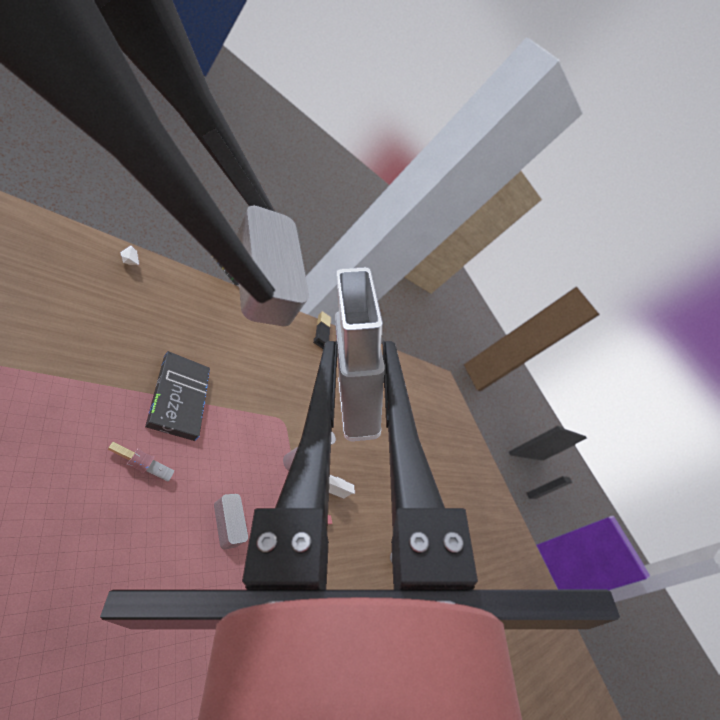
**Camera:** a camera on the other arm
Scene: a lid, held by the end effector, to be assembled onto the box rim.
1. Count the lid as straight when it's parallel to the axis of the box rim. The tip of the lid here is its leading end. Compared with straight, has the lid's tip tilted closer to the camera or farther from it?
Farther from the camera.
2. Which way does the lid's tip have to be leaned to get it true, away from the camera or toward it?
Toward
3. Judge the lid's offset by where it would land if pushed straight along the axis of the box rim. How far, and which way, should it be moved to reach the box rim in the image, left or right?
30.1 mm right
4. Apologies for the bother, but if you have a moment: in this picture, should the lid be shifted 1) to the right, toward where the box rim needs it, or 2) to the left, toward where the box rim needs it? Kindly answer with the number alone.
1
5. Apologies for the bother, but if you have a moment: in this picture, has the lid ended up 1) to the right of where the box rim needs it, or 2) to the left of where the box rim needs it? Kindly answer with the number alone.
2
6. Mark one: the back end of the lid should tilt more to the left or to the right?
left
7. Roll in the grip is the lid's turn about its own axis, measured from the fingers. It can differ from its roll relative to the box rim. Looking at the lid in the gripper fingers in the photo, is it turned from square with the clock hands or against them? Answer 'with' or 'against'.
against
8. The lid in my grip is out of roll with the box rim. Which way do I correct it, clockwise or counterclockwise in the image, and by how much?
Clockwise, by 9°.
